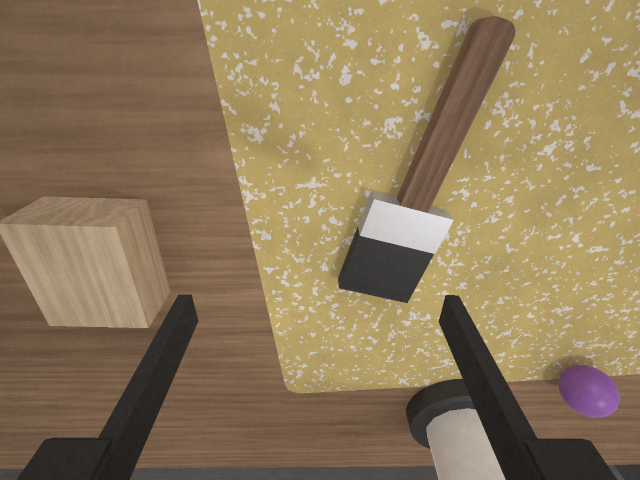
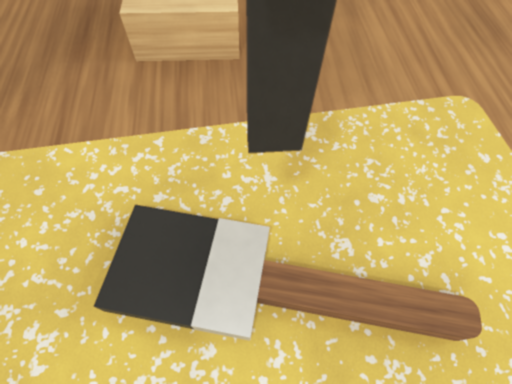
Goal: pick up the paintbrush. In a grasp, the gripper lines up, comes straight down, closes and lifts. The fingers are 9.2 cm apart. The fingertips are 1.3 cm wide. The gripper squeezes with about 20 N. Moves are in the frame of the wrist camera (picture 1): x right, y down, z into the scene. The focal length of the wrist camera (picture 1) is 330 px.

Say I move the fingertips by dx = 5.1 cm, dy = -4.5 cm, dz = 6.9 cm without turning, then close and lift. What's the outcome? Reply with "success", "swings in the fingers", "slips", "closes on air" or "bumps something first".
closes on air
